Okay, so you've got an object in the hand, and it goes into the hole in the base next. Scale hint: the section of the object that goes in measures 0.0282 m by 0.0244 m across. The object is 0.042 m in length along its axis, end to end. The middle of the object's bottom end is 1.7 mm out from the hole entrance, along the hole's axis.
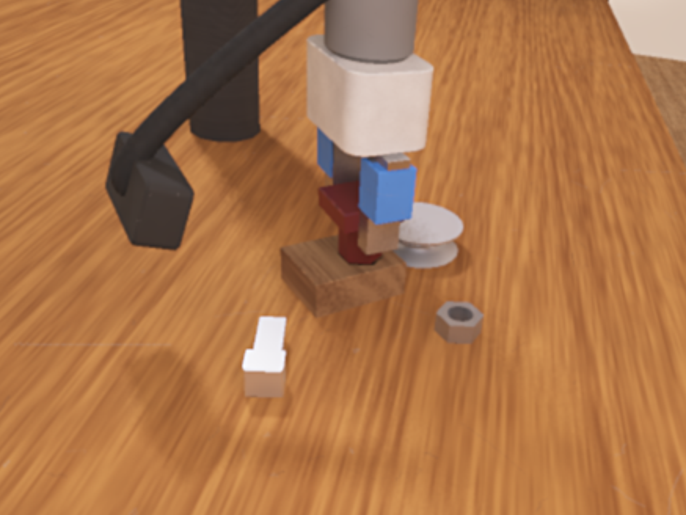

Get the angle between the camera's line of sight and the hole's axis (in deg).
59
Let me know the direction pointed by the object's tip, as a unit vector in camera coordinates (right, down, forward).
[-0.08, 0.80, 0.59]
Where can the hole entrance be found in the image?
(361, 254)
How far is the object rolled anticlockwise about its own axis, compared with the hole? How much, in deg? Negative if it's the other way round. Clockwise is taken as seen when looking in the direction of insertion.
-5
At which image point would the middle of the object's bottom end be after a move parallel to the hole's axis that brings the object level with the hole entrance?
(360, 256)
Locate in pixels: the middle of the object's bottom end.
(360, 254)
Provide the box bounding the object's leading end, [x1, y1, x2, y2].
[341, 245, 379, 264]
